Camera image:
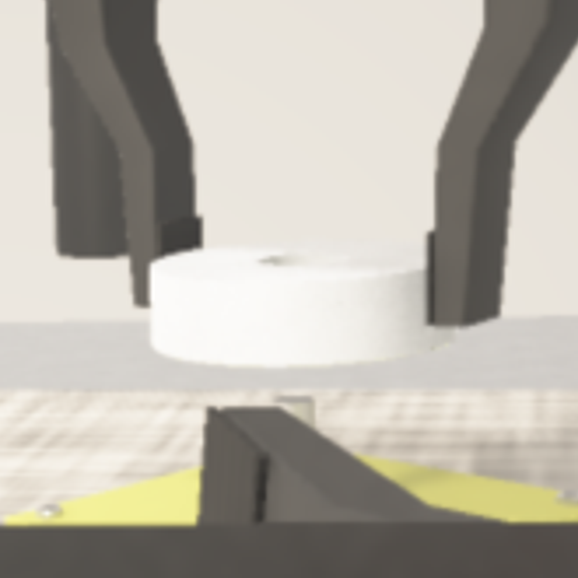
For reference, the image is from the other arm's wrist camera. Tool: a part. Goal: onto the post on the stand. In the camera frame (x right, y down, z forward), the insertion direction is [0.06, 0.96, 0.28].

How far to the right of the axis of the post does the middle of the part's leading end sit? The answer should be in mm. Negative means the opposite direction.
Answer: 1.7
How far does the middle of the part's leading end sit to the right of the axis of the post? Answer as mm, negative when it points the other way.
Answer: 1.7
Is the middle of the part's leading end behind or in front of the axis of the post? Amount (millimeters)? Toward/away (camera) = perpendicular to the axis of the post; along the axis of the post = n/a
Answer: Unclear from this view: probably between 8.0 mm in front and 5.0 mm behind. A closer look or another angle would help.
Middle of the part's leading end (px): (303, 338)
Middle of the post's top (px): (293, 399)
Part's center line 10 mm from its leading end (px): (302, 277)
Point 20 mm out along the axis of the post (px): (292, 277)
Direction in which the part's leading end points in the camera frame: [0.06, 0.96, 0.28]
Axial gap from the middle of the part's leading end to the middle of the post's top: 9.6 mm
